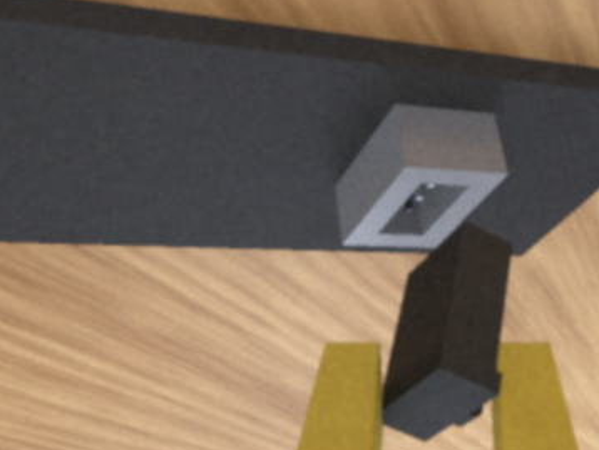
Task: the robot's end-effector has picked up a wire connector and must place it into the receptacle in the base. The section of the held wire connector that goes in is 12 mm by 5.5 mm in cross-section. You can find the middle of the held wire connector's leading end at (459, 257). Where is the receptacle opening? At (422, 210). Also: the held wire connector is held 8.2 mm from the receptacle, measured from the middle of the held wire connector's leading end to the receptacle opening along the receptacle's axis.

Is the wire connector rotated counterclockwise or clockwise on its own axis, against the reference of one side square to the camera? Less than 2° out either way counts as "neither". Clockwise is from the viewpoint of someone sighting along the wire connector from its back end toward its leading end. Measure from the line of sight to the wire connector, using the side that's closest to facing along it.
Clockwise

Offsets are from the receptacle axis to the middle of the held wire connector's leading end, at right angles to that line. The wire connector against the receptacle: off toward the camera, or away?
toward the camera

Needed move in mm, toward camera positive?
-5.2 mm

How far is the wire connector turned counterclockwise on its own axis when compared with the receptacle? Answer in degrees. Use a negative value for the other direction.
-4

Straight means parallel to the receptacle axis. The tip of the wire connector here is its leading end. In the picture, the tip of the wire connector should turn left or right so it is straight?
left

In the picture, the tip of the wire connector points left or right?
right

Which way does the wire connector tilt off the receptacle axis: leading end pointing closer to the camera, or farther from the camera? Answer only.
Farther

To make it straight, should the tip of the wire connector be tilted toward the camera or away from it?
The tip should be tilted 14° toward the camera.
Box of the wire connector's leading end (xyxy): [408, 218, 513, 292]
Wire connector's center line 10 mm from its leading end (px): (443, 345)
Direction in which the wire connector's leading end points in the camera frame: [0.16, -0.70, 0.70]
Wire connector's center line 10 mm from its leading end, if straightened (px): (477, 354)
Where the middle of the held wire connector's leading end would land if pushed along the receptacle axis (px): (445, 185)
